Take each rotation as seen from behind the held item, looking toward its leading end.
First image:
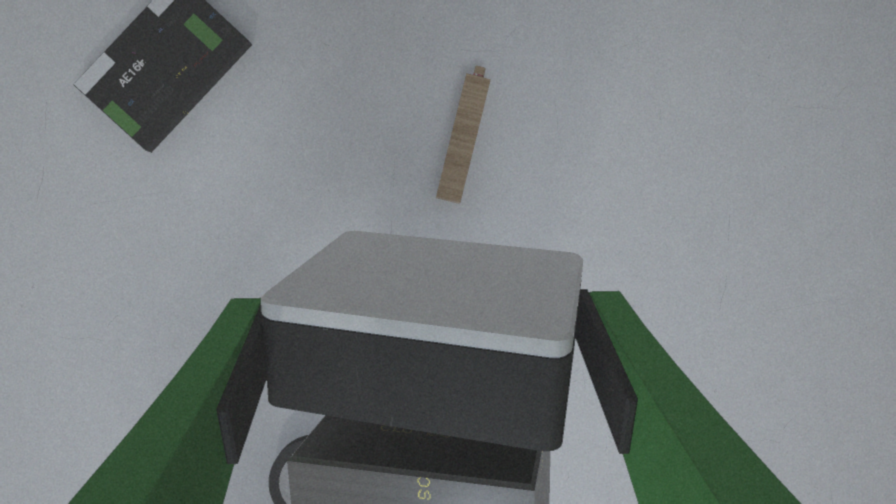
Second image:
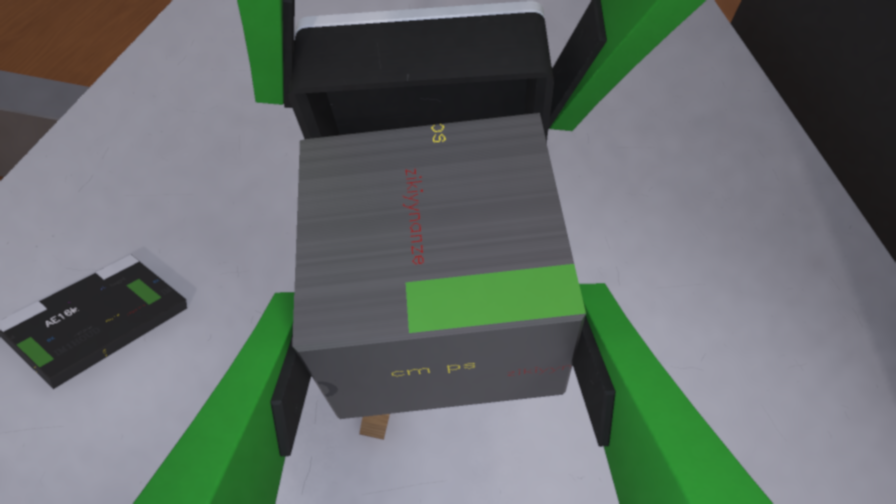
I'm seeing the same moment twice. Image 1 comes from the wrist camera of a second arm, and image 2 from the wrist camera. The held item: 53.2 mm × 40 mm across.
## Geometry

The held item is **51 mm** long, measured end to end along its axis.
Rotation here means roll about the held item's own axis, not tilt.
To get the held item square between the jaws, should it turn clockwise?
Yes
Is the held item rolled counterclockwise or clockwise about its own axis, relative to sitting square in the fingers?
Counterclockwise
